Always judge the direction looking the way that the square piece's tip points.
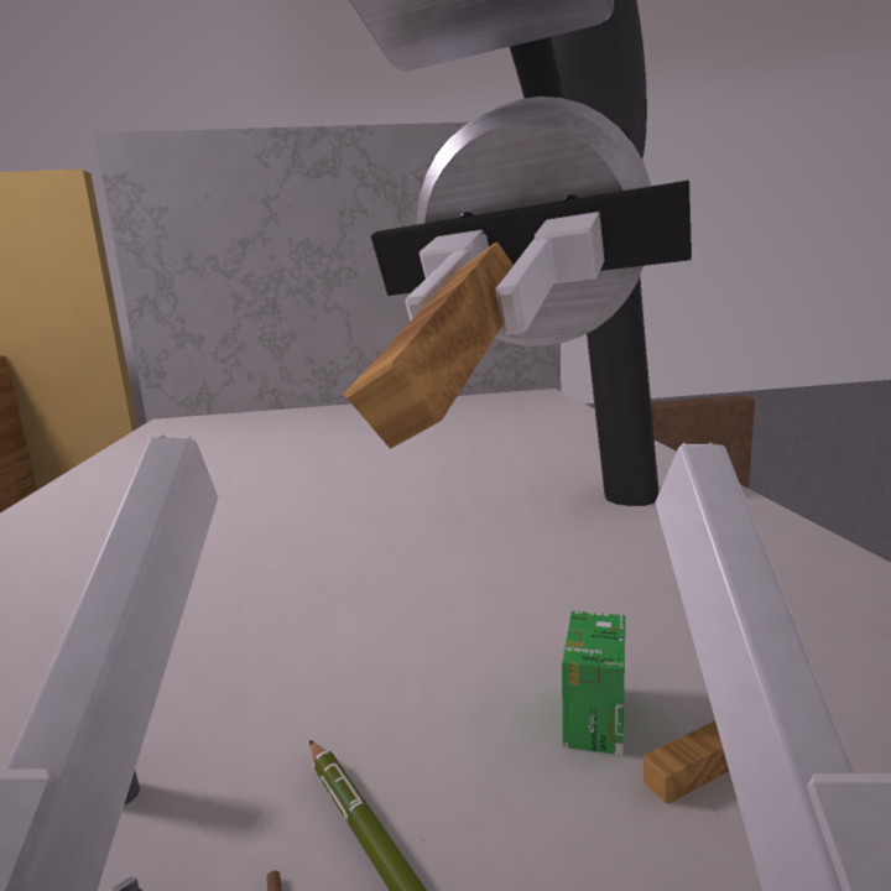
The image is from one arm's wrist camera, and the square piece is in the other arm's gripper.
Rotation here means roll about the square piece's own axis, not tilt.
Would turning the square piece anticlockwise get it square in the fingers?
yes

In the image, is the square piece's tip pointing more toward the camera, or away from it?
toward
